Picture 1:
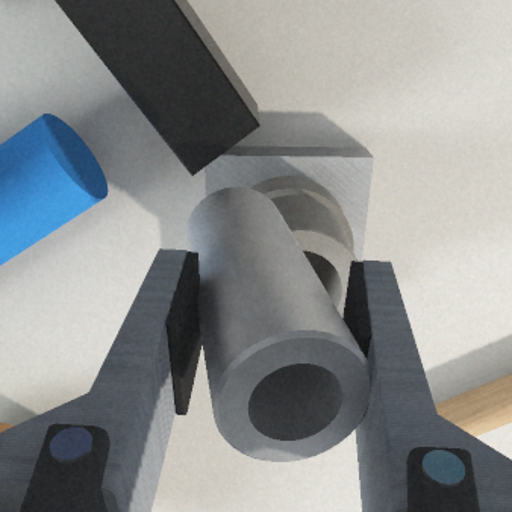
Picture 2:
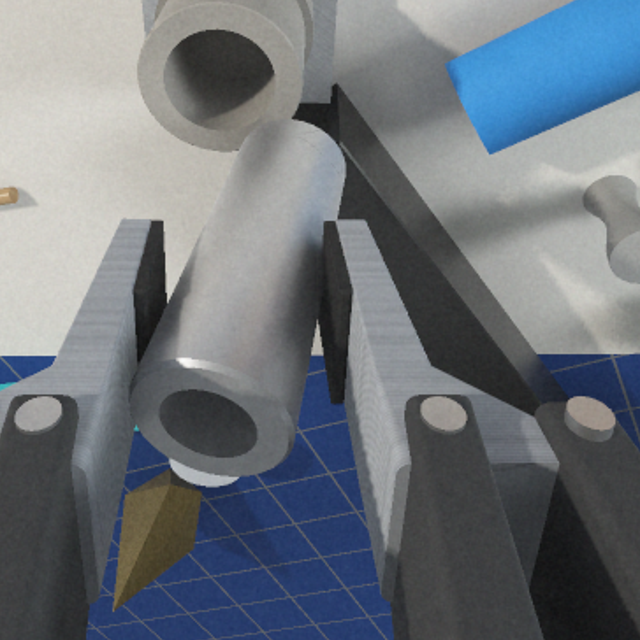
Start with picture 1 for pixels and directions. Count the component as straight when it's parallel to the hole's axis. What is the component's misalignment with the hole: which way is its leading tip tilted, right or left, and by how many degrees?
Left, 8.1 degrees
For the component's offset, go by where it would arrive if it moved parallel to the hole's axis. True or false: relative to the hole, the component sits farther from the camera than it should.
False
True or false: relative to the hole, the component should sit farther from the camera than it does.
True
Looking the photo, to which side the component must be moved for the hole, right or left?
Right
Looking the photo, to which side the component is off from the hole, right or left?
Left
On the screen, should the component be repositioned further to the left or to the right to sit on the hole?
It should be repositioned further to the right.
